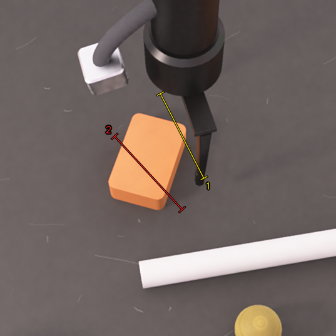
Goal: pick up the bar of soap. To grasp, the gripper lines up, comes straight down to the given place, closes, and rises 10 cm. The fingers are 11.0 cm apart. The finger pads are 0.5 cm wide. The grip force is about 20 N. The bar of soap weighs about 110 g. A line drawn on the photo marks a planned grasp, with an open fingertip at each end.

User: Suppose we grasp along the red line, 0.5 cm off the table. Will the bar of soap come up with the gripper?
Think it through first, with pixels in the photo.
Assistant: Open fingertips: (114, 136) and (182, 209)
Way in: clear.
The fingers overlap it by 2.1 cm from their tips.
Width at the pads: 7.2 cm
Once gripped, the pads press on it about 25° from head-on.
Weight: about 110 g
Center of mass: (148, 161), 0.7 cm horizontally from the middle of where it's gripped
The pads can hold that.
Answer: Yes
